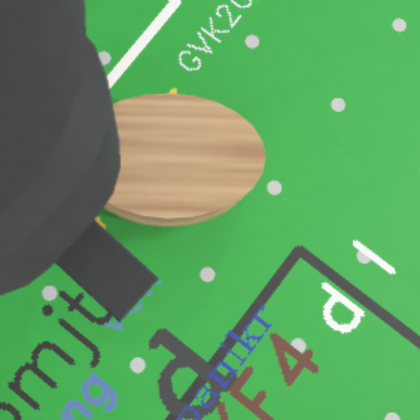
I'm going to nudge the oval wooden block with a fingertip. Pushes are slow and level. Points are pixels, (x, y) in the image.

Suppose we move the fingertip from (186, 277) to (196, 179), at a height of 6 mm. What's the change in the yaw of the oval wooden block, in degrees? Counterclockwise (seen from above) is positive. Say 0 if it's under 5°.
32
